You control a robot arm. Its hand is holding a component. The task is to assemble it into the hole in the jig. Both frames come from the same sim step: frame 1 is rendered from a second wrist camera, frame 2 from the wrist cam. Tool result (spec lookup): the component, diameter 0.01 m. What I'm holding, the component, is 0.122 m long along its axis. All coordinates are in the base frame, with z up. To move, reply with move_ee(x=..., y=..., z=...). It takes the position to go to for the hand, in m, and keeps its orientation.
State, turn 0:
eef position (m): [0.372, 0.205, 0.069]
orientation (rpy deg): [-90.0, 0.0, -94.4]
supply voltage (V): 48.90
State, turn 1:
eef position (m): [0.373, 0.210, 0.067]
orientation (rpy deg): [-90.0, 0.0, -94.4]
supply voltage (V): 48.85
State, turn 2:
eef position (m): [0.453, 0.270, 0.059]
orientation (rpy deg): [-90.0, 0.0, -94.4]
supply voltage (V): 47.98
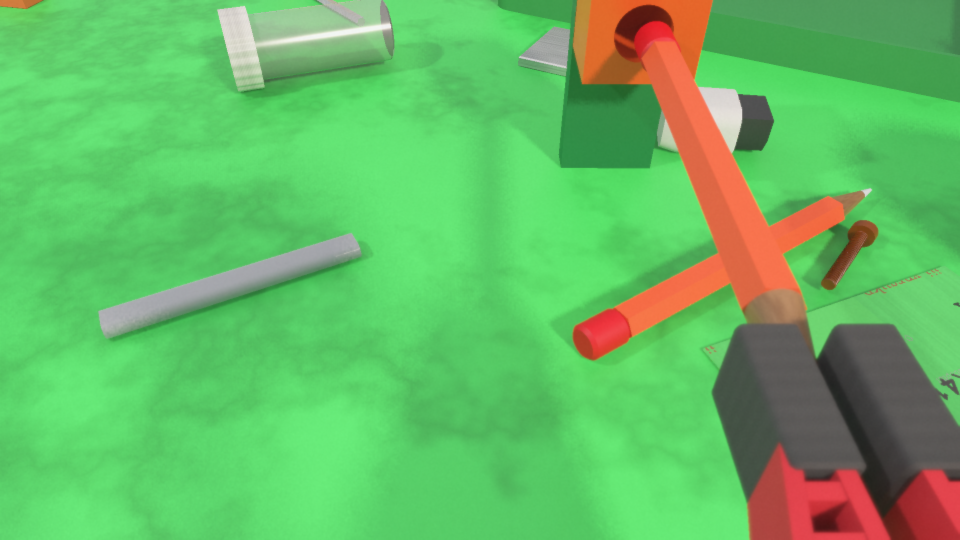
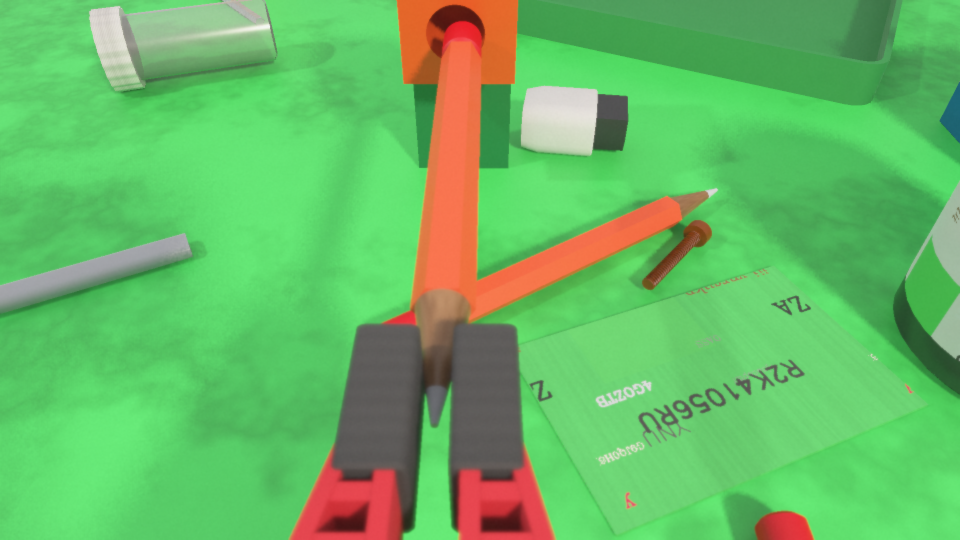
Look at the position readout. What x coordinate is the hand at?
0.453 m
